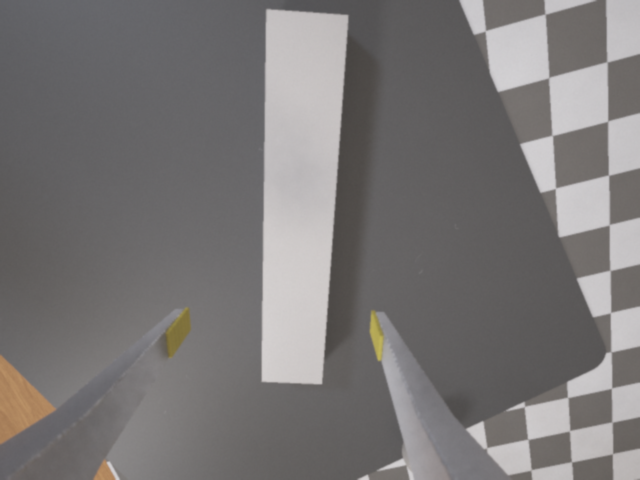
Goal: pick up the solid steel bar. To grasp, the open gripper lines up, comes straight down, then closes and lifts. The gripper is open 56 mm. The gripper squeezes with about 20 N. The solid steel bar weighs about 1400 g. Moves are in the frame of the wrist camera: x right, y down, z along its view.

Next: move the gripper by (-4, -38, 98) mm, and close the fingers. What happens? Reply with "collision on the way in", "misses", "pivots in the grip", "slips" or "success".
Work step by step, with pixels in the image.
Open fingertips: (247, 217) and (339, 219)
Their height above the table: 7 mm
Way in: clear.
The fingers overlap it by 14 mm from their tips.
Width at the pads: 39 mm
Once gripped, the pads press on it head-on.
Weight: about 1400 g
Center of mass: (299, 222), 1 mm horizontally from the middle of where it's gripped
The pads can hold that.
Answer: success

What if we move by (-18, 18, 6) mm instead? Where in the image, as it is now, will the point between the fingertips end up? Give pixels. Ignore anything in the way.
(229, 369)

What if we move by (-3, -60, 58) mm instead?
(288, 168)

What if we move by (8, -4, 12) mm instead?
(307, 300)

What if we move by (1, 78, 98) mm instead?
(302, 409)
